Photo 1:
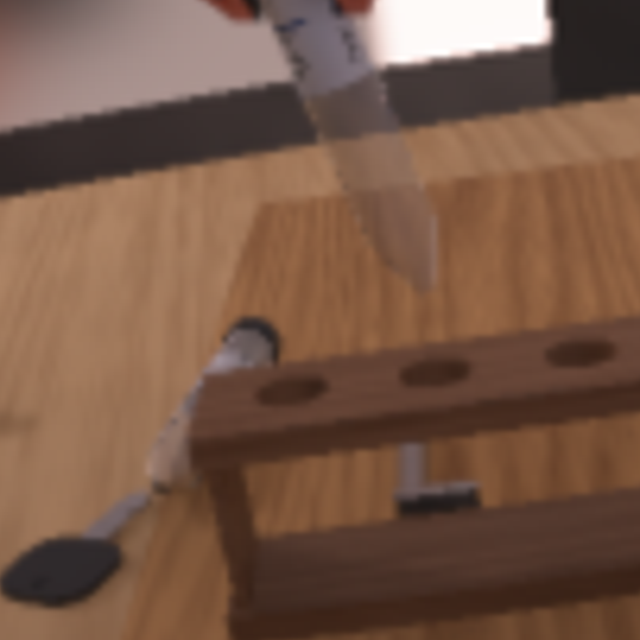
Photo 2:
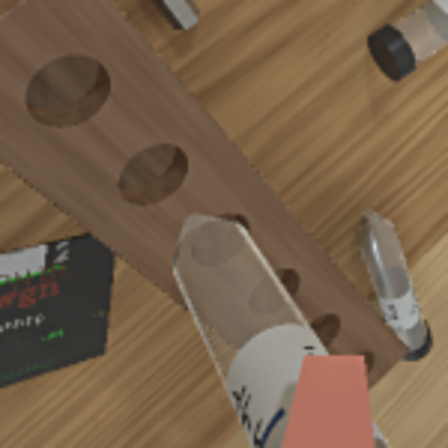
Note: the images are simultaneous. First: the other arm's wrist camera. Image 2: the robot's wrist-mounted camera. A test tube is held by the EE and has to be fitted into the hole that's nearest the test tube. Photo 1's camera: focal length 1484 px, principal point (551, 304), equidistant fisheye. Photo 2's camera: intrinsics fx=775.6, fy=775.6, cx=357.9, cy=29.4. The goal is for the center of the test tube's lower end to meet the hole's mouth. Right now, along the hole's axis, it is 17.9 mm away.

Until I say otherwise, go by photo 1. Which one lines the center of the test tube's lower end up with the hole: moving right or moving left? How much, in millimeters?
Left, 1 mm
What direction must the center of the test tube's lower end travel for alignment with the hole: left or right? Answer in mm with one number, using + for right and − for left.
-1
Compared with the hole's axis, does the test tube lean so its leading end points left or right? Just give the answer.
Right
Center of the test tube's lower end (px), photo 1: (426, 289)
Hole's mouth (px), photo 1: (436, 372)
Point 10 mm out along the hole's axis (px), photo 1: (429, 327)
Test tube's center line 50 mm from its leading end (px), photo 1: (330, 65)
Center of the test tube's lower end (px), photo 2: (193, 222)
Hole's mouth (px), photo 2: (154, 175)
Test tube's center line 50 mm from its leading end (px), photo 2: (283, 383)
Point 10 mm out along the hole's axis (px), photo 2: (172, 202)
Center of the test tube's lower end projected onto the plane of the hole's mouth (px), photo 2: (159, 172)
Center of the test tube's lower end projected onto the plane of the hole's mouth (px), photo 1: (438, 369)
